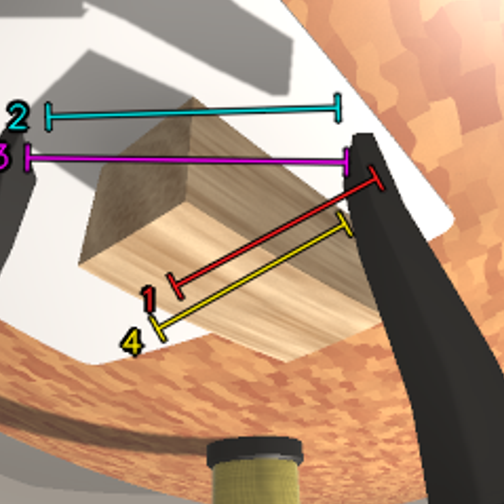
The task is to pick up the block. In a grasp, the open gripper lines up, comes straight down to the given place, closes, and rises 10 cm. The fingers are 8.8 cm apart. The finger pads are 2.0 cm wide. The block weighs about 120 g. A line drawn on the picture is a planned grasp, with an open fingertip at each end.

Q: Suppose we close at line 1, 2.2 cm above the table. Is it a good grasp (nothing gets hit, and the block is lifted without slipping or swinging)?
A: Yes
